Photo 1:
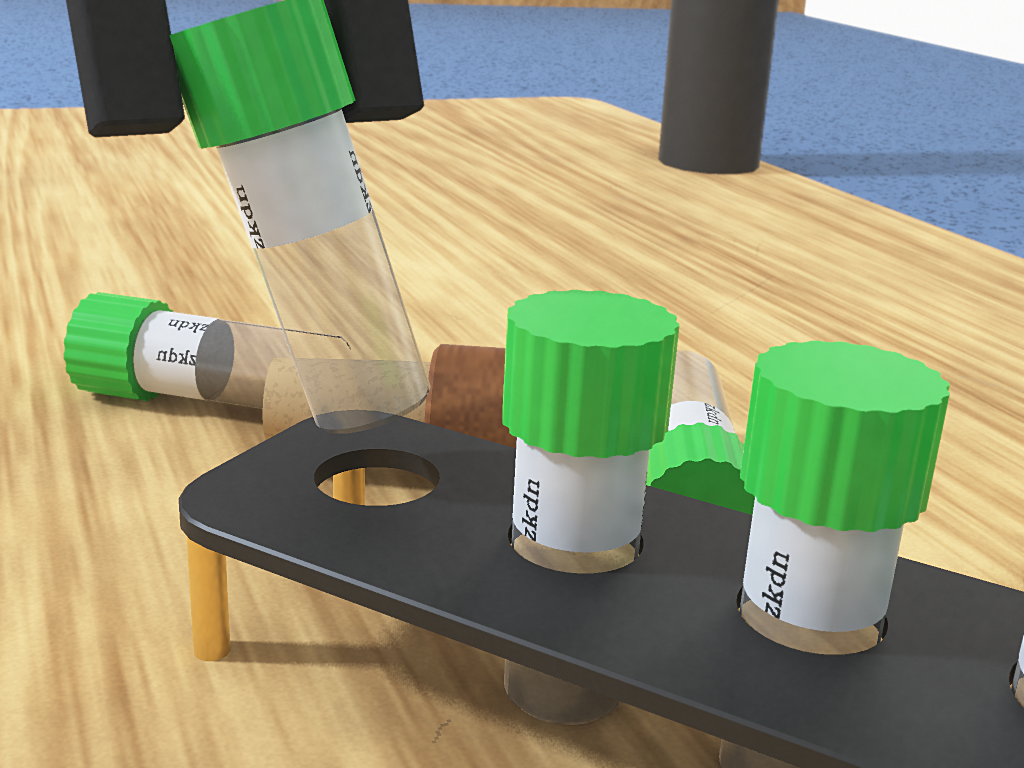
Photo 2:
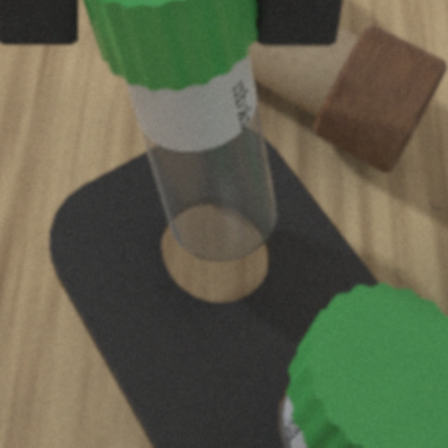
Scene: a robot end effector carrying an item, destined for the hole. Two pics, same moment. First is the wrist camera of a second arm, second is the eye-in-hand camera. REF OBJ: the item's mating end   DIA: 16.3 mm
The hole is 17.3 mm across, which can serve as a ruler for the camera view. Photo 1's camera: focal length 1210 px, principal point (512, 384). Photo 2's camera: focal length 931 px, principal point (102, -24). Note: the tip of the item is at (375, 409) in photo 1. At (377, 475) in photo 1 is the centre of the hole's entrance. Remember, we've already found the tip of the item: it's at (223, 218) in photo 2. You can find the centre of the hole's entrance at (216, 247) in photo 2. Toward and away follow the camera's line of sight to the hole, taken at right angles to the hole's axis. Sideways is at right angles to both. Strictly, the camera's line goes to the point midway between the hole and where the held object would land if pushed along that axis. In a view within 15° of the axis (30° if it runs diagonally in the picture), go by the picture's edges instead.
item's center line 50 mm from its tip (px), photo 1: (250, 42)
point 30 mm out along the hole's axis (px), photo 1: (378, 267)
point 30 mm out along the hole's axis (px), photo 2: (242, 162)
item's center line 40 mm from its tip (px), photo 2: (177, 30)
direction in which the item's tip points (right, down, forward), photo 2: [0.22, 0.75, 0.62]
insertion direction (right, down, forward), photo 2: [-0.02, 0.61, 0.79]
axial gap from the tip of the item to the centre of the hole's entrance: 9.7 mm
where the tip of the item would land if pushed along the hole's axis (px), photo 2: (216, 242)
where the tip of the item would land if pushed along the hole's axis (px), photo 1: (374, 473)
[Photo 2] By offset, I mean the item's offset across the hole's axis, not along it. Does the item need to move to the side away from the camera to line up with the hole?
No
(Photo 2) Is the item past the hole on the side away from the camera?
Yes
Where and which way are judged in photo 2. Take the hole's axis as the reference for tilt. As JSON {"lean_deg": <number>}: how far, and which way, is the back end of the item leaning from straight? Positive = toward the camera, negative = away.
{"lean_deg": -7.1}
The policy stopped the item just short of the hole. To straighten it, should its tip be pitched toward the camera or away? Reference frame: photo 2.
Its tip should be pitched away from the camera.
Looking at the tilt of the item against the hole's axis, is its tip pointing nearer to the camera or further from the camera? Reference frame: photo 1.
nearer
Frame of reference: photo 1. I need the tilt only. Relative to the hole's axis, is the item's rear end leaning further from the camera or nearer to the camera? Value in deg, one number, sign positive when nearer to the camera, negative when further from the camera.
-5.6
